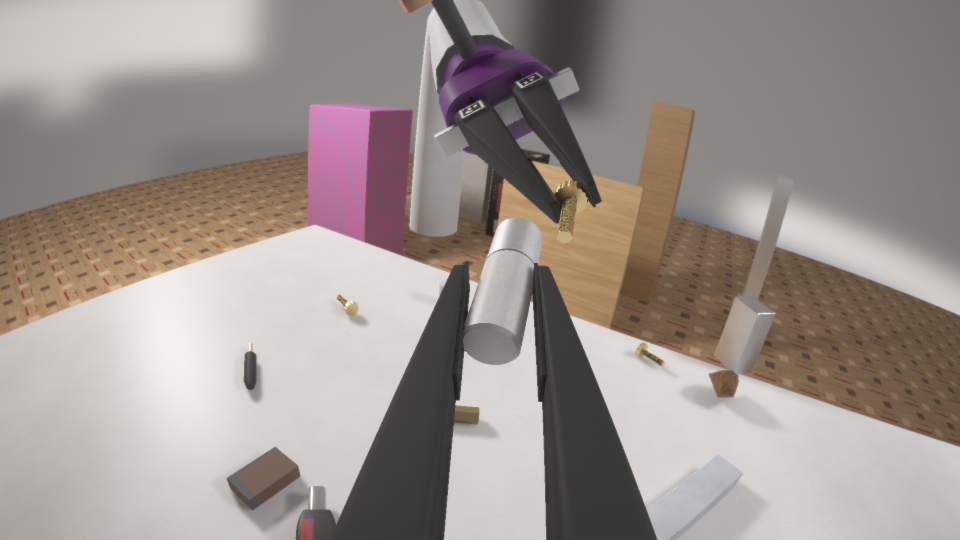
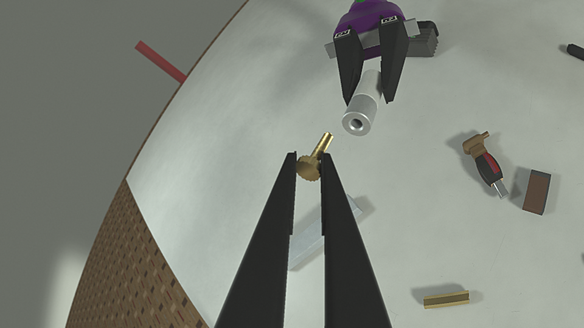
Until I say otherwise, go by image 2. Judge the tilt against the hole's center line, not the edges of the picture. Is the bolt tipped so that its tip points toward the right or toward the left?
Its tip points toward the right.
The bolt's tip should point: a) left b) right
a
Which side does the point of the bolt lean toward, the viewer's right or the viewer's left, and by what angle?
The viewer's right, 3°
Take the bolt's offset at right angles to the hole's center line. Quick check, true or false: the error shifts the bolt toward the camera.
False
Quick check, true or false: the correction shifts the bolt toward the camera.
True
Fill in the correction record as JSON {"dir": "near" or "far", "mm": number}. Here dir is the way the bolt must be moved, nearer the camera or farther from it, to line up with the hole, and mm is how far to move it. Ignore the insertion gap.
{"dir": "near", "mm": 11.6}
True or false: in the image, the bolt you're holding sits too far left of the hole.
True
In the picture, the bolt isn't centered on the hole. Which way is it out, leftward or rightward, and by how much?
Leftward, 11.6 mm
